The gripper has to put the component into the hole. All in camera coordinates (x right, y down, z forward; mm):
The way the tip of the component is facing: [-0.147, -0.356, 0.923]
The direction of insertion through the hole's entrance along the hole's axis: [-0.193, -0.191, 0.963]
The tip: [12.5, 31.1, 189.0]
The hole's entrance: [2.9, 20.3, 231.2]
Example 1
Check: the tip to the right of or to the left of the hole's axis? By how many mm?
1.1 mm right
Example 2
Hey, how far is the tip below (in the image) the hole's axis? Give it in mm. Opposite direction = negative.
2.5
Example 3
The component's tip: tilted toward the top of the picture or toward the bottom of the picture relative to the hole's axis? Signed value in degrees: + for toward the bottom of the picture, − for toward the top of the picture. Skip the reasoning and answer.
-10
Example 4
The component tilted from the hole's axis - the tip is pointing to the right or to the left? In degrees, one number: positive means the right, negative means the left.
2
